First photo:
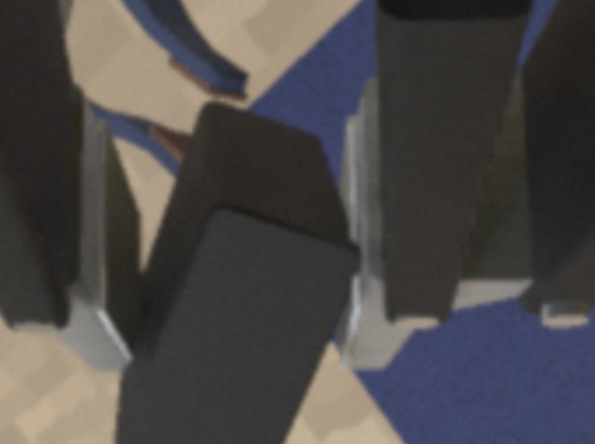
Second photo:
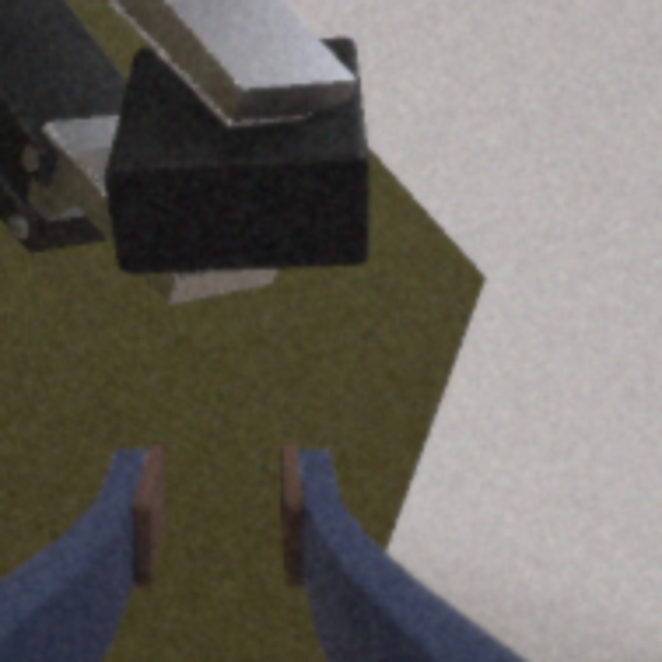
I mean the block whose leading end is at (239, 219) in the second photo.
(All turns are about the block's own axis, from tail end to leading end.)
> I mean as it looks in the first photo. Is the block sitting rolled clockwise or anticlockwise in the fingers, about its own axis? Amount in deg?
clockwise, 22°
